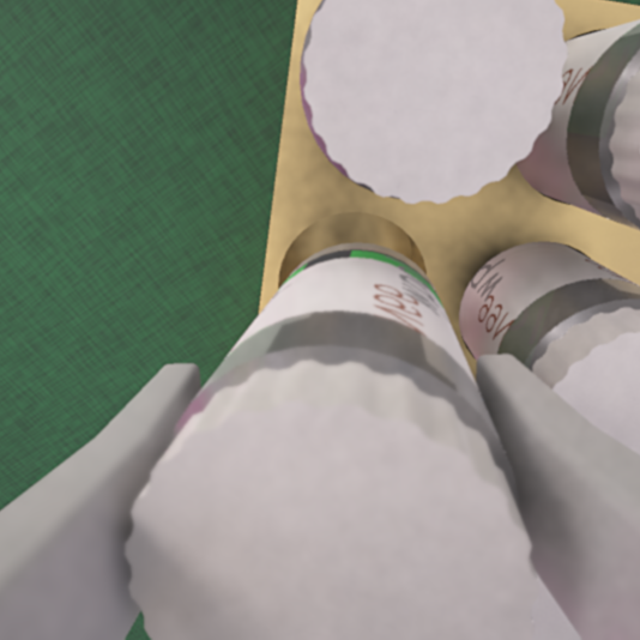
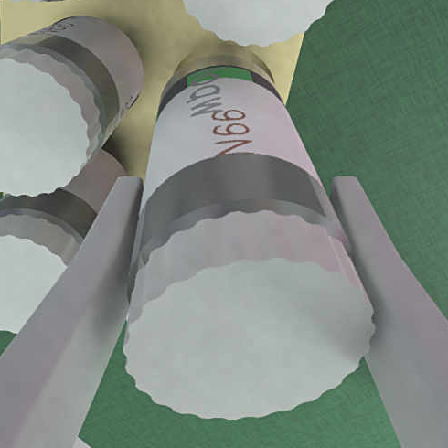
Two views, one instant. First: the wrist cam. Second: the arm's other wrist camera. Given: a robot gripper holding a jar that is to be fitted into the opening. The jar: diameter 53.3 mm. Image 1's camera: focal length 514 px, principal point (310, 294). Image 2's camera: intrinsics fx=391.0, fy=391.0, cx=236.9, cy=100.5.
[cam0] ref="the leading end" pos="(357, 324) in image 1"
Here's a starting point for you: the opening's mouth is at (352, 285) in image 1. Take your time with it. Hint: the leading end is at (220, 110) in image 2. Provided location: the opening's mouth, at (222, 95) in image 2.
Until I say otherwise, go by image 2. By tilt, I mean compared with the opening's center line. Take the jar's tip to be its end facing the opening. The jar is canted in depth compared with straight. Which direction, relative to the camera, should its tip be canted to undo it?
Away from the camera
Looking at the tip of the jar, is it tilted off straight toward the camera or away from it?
Toward
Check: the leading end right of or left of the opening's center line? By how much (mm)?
0.5 mm left
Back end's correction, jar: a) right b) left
b
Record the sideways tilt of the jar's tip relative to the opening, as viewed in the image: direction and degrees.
Left, 6°
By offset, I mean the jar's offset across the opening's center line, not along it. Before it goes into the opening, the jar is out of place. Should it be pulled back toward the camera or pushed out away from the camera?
Pushed out
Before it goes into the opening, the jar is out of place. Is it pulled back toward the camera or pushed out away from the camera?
Pulled back
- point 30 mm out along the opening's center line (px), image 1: (357, 316)
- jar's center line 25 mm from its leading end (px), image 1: (353, 352)
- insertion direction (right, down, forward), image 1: [0.02, -0.34, 0.94]
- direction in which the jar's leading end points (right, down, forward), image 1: [0.13, -0.25, 0.96]
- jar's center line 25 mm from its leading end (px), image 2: (224, 140)
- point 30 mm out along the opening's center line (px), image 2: (220, 119)
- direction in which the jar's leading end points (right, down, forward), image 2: [-0.10, -0.43, 0.90]
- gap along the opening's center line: 28.4 mm
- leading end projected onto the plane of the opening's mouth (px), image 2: (222, 89)
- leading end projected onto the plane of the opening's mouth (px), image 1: (352, 294)
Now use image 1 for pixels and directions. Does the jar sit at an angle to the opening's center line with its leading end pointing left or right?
right
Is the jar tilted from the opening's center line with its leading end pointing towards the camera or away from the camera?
away
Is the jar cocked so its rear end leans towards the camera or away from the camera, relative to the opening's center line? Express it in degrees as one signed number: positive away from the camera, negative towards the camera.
-6
